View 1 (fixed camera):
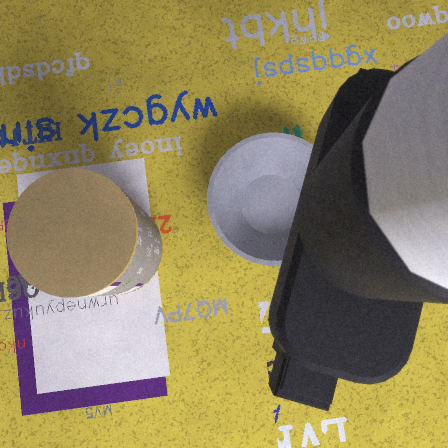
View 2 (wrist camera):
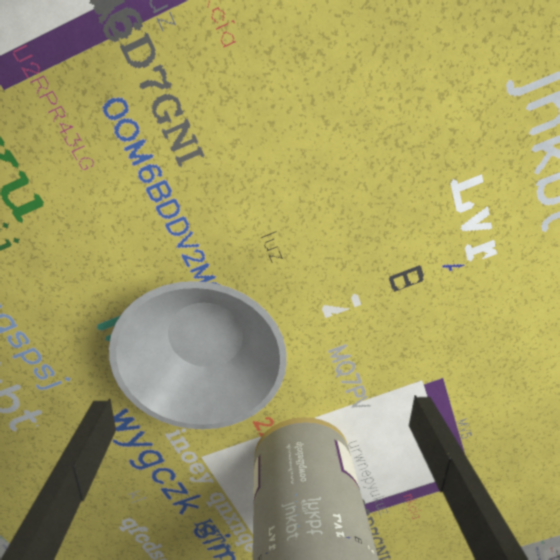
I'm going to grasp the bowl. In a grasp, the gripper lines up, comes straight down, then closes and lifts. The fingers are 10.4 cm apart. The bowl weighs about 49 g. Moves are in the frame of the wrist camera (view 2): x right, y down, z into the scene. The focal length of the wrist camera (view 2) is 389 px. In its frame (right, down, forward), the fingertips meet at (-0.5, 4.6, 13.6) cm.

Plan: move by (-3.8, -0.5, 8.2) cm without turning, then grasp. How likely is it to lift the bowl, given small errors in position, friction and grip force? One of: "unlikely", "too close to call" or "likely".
likely

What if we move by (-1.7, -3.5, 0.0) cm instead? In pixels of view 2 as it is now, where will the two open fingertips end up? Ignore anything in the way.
(62, 312) and (362, 312)

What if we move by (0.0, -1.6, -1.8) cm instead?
(87, 382) and (430, 379)
